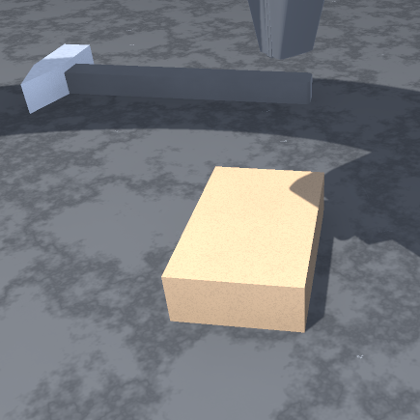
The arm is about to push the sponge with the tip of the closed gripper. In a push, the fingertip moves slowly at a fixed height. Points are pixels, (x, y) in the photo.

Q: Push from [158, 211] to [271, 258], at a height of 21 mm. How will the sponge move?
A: It slides, and turns counterclockwise by about 35° (seen from above).
